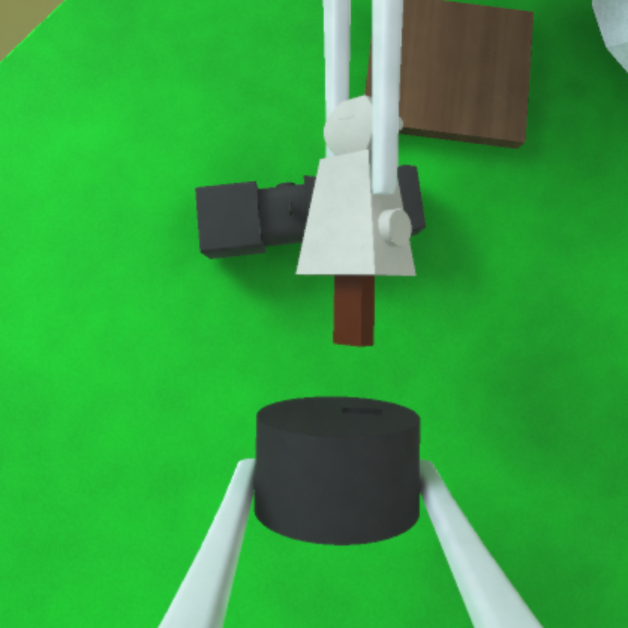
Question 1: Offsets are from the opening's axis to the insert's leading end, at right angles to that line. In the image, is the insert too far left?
Yes
